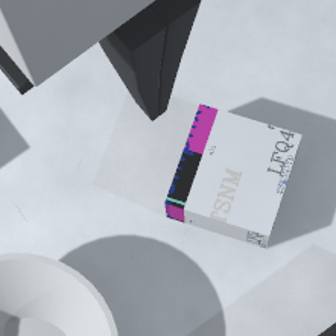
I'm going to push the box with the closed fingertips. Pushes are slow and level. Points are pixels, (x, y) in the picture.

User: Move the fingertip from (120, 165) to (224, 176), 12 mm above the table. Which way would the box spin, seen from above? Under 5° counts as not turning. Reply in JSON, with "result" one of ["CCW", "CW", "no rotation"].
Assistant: {"result": "no rotation"}
